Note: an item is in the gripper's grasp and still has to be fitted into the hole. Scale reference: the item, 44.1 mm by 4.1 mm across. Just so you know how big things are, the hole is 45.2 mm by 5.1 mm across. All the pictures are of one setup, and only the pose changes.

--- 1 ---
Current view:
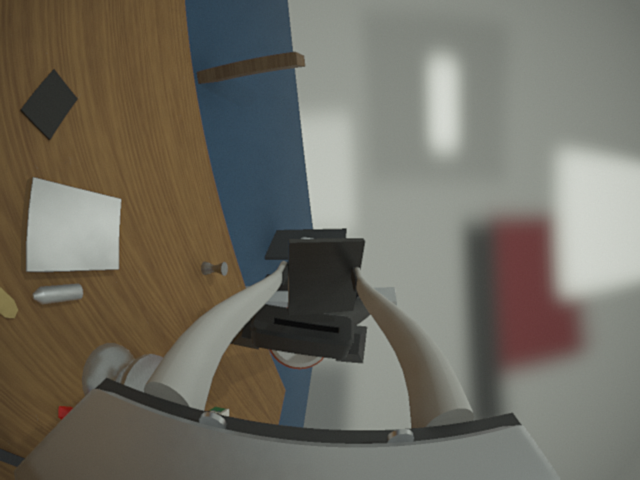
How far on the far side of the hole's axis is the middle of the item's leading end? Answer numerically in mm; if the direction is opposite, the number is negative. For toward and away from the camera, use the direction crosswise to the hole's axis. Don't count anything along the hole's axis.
5.9

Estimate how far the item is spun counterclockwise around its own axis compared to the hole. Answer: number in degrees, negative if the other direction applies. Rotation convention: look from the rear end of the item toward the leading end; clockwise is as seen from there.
13

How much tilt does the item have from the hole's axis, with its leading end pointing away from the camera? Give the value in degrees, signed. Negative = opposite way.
-10

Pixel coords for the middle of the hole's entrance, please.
(306, 325)

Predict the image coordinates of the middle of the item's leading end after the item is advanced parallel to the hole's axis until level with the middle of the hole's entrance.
(318, 321)

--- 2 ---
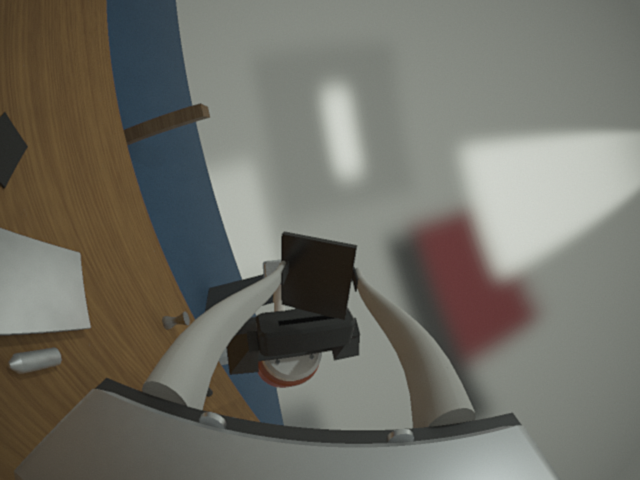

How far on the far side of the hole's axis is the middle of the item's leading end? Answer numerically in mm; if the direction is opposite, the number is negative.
-7.0

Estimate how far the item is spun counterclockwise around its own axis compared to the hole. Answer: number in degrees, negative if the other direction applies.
-32

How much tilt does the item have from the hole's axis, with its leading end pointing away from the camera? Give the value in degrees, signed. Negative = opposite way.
0

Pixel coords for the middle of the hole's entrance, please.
(309, 319)

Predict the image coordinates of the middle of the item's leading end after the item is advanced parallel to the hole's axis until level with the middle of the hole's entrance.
(311, 326)

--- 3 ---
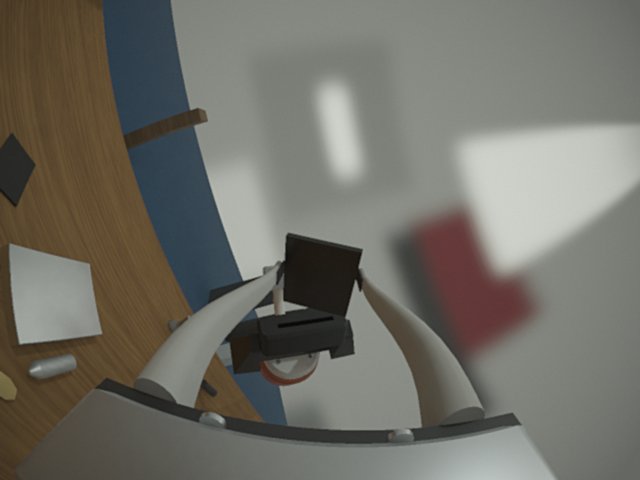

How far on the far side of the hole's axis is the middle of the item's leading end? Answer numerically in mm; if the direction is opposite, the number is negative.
-16.1

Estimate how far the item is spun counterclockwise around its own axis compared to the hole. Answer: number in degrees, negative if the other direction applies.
-30

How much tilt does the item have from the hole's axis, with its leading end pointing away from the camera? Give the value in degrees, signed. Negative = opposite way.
7

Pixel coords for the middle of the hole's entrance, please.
(306, 322)

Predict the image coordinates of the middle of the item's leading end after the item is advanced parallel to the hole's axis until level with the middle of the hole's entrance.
(312, 337)

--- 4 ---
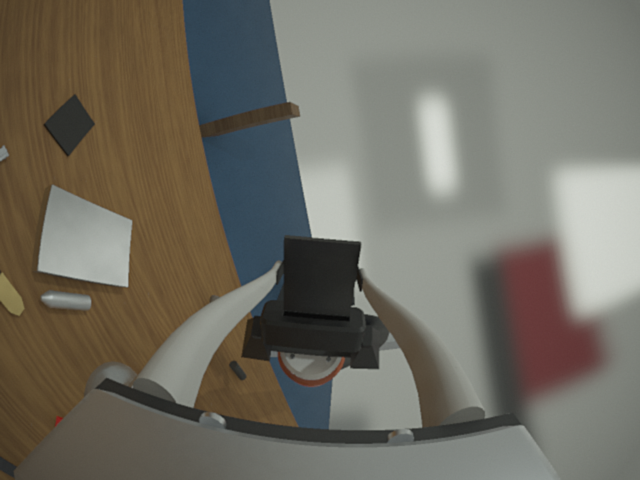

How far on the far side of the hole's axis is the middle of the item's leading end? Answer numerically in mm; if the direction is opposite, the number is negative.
0.0

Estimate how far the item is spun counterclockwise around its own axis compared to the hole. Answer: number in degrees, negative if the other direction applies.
0

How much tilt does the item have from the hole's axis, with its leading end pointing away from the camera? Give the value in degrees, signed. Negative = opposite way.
0

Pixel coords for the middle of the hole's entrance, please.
(316, 316)

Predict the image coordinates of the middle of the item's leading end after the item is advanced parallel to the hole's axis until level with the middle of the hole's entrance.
(316, 316)

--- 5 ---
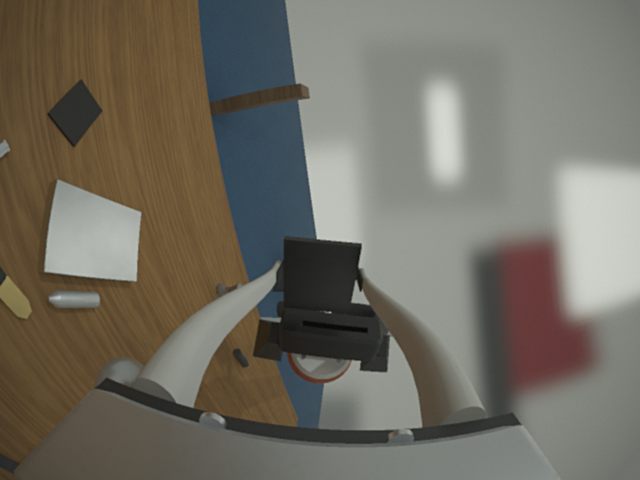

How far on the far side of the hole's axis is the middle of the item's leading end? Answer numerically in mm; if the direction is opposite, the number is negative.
4.5

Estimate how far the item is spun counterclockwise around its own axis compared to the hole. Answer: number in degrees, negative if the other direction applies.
1

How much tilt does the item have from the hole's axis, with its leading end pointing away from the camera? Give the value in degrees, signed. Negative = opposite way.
0

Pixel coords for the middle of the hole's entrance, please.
(335, 326)

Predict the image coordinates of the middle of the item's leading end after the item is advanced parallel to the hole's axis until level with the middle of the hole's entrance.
(315, 318)

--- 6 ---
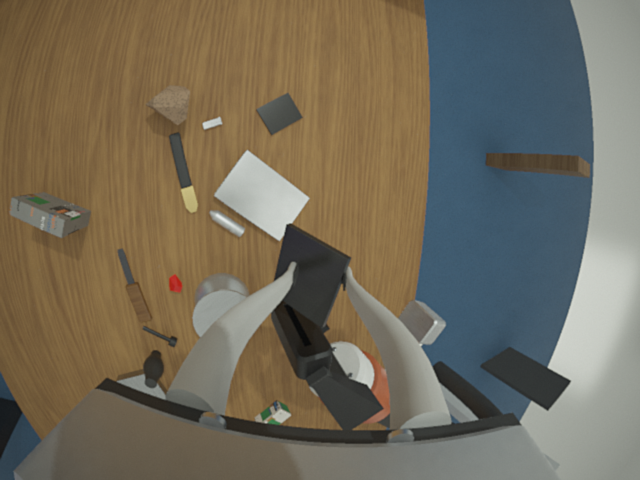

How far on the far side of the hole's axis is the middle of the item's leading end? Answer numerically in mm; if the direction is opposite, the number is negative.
-2.9

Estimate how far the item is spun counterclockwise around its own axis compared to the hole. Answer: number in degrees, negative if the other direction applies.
32

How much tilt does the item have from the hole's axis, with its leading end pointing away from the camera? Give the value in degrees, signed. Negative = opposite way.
2

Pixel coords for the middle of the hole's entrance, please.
(296, 323)

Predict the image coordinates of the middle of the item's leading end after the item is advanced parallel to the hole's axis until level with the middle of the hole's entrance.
(297, 326)
